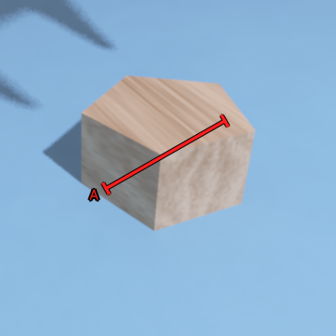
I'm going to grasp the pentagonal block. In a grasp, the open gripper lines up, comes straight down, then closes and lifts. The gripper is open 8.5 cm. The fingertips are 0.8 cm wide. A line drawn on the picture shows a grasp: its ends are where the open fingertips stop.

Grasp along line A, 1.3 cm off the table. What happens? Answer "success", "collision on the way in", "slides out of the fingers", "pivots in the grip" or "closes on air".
success
